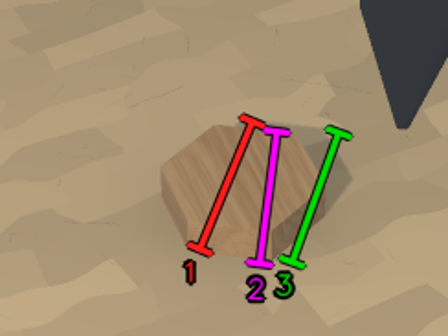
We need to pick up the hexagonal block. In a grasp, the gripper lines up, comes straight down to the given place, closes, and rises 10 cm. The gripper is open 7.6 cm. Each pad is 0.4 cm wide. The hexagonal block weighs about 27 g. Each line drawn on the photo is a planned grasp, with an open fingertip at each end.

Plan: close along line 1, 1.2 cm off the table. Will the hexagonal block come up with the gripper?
Yes.
